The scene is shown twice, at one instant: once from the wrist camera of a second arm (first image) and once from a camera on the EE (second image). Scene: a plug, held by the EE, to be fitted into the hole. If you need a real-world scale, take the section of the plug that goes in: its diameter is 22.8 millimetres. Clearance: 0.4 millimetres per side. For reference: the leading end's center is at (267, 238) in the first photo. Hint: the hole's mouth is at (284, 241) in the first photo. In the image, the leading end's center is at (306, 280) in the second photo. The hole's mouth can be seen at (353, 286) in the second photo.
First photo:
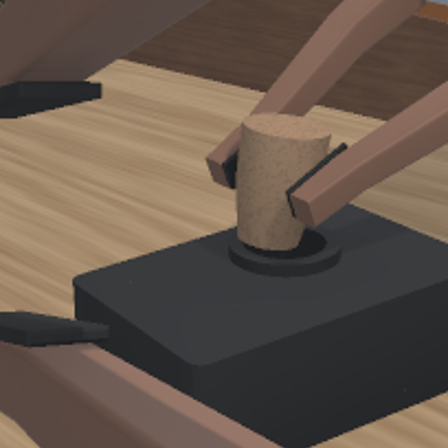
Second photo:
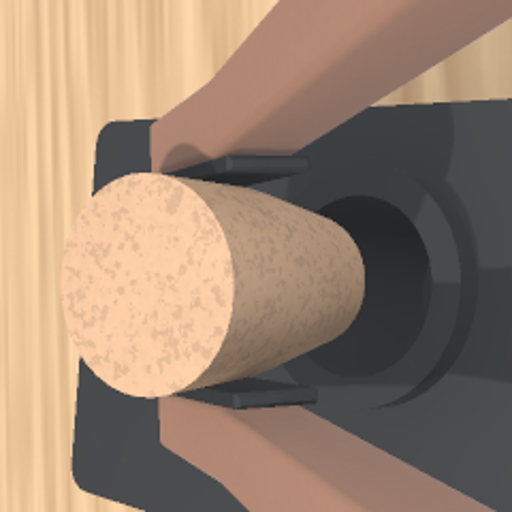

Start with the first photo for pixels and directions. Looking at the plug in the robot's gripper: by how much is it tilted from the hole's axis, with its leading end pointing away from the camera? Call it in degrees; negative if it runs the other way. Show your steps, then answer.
If it were straight, the plug would be seen about 66° from end-on
It's seen about 69° from end-on
Its rear end leans 69 - 66 = 3° farther from the camera, so its leading end points closer to the camera
Answer: -3
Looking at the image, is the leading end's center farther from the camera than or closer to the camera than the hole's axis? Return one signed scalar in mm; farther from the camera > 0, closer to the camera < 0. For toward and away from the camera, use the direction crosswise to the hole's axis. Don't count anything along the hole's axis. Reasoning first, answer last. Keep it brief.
The first photo: leading end at (267, 238), hole at (284, 241)
The second photo: leading end at (306, 280), hole at (353, 286)
Let g be the gap along the axis, d the offset away from the first photo's camera, and s the offset to the right in the first photo
s ≈ -4.6 mm
In the first photo it looks 0.9 mm out along the axis: 0.91 g + 0.41 d = 0.9
In the second photo it looks 6.1 mm out along the axis: 0.6 g - 0.52 d - 0.6 s = 6.1
Solving: g = 2.6 mm, d = -3.5 mm
Answer: -3.5
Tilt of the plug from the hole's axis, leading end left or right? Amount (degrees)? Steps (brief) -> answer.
Leading end at (267, 238)
30 mm back along its center line: (284, 139)
If it were straight, that would be at (268, 139)
The difference has a component of 16.0 px right
At about 3.74 px/mm, that's 16.0 / 3.74 = 4.3 mm
Its rear end leans asin(4.3 / 30) = 8° that way, so its leading end points left
Answer: Left, 8°
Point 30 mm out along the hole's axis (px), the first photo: (285, 144)
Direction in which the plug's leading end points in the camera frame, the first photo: [-0.05, 0.92, 0.38]
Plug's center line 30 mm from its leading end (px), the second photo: (164, 284)
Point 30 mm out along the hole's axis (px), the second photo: (188, 275)
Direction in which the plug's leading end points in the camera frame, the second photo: [0.62, -0.03, 0.78]
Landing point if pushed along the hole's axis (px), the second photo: (318, 281)
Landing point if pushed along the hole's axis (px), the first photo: (267, 246)
